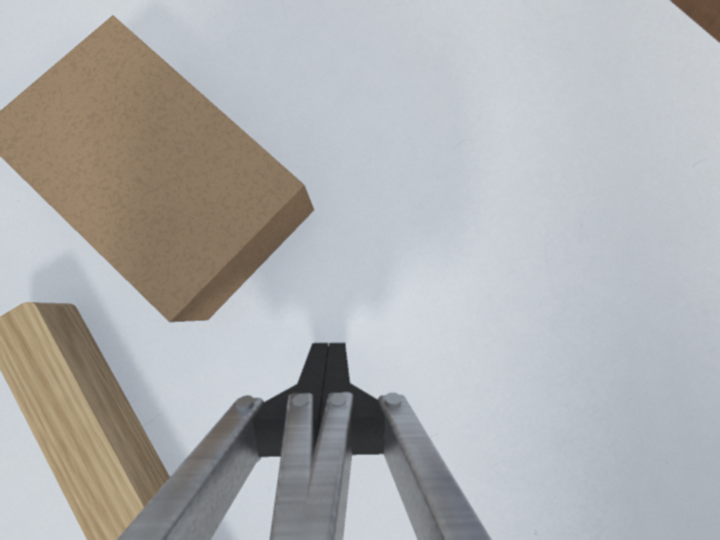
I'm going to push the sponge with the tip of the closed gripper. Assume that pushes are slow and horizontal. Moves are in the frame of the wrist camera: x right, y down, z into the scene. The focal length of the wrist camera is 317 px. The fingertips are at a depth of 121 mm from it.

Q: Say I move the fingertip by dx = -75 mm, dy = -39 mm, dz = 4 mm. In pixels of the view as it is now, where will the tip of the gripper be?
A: [139, 255]

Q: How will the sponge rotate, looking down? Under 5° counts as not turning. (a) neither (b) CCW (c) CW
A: c
